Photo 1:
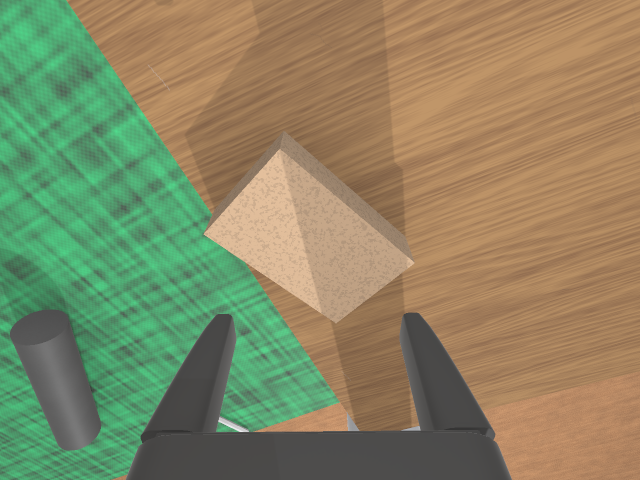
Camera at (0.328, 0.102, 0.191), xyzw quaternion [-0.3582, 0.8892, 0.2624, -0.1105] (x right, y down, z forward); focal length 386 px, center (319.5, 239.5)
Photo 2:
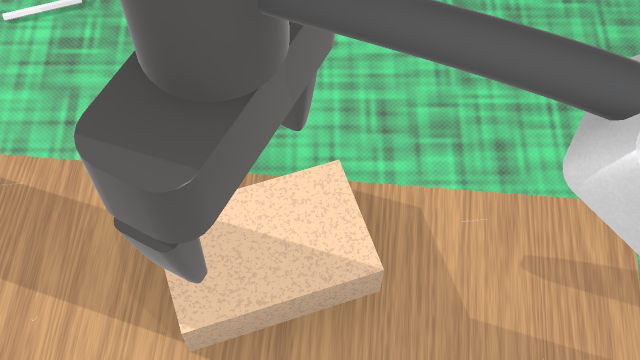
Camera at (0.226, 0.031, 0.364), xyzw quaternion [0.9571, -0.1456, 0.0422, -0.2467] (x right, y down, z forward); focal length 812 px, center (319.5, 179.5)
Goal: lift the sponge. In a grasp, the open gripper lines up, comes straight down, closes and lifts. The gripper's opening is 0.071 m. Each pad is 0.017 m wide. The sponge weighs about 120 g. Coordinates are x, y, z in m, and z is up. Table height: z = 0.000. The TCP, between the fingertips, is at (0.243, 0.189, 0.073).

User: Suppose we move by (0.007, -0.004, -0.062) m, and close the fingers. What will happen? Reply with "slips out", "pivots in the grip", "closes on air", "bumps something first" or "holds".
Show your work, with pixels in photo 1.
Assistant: Open fingertips: (248, 234) and (377, 233)
Their height above the table: 0.011 m
Way in: a finger hits the sponge at (390, 258).
Answer: bumps something first
